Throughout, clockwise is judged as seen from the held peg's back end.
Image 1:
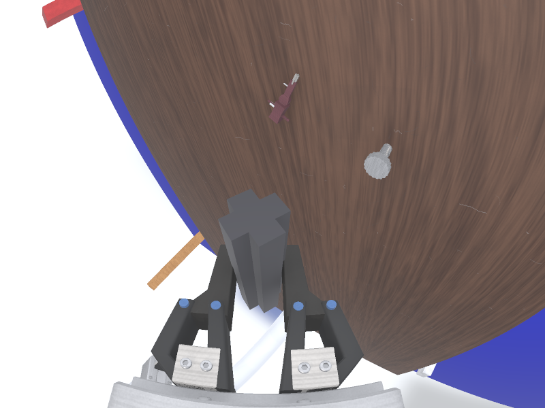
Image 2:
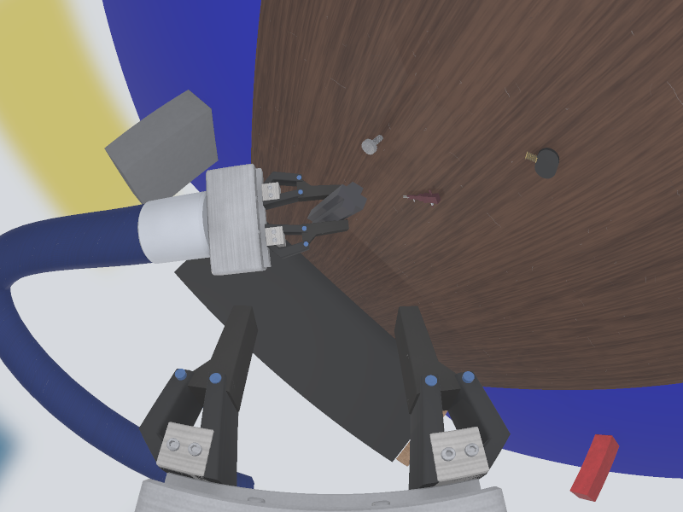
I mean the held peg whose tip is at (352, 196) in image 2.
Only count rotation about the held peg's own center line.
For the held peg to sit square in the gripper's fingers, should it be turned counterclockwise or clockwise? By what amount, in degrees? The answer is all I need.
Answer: Clockwise, 32°
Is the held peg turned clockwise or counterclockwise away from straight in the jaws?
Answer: Counterclockwise
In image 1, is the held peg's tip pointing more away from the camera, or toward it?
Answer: Away
